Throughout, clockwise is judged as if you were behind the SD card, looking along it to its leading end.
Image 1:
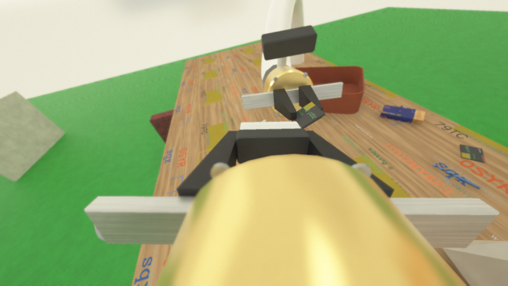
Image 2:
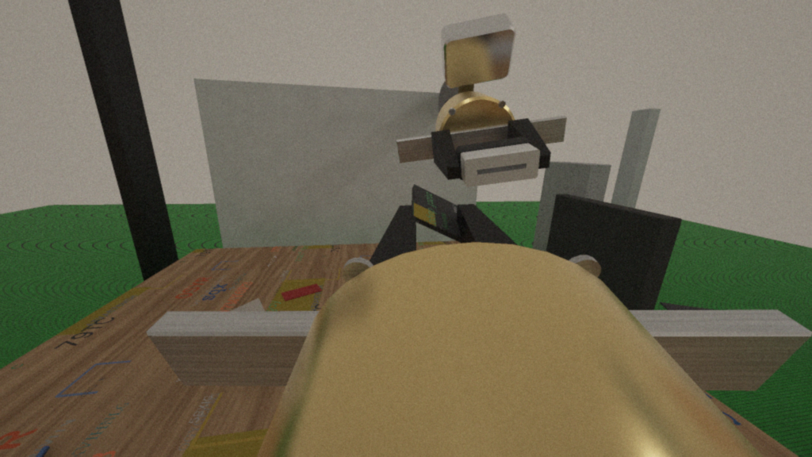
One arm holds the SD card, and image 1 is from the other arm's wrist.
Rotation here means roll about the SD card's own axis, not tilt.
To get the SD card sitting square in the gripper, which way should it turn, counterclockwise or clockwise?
counterclockwise
